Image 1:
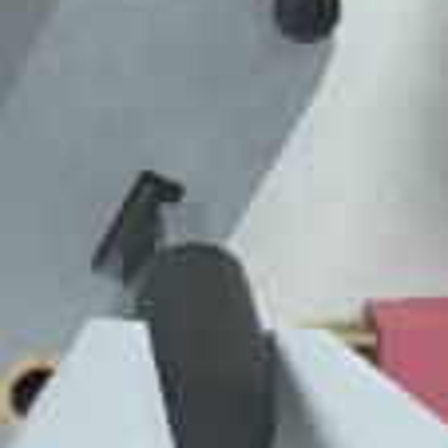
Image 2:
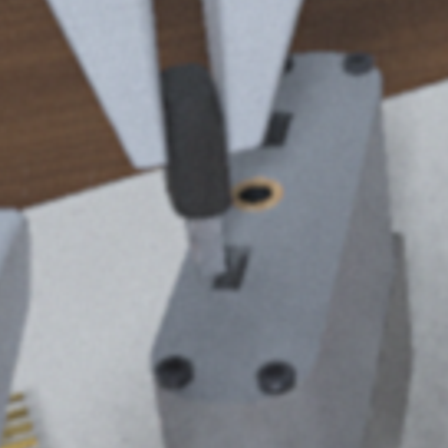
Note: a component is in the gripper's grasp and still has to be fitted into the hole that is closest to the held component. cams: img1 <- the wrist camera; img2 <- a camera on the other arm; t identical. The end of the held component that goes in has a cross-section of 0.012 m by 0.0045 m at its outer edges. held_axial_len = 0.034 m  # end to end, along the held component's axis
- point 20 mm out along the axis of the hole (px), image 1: (162, 314)
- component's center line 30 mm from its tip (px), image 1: (211, 423)
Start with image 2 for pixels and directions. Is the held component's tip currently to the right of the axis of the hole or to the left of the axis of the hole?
left
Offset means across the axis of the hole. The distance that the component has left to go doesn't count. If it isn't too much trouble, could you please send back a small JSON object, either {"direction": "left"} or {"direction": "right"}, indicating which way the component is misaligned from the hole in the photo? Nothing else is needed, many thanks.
{"direction": "left"}
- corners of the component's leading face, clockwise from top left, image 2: (186, 242), (211, 237), (225, 273), (200, 278)
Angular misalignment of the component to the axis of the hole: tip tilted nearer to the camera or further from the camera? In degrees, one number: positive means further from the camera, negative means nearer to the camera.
-5
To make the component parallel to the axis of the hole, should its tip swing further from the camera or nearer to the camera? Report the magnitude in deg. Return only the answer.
further, 5°
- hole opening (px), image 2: (232, 267)
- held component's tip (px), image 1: (176, 255)
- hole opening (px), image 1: (136, 229)
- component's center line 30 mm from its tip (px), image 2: (188, 103)
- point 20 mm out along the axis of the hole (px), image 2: (218, 172)
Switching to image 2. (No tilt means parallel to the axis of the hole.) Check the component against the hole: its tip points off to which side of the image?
Left
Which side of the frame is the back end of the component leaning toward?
Right
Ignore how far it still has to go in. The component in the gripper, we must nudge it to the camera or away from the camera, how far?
To the camera, 2 mm.
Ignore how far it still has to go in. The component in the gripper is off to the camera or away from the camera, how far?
Away from the camera, 2 mm.
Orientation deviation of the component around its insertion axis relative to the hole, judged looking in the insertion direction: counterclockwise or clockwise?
counterclockwise
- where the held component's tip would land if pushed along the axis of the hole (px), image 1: (173, 248)
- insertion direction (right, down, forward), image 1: [-0.01, -0.33, 0.94]
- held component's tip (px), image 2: (206, 257)
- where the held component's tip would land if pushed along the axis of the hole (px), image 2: (207, 265)
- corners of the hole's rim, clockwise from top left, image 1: (143, 167), (187, 188), (129, 289), (85, 269)
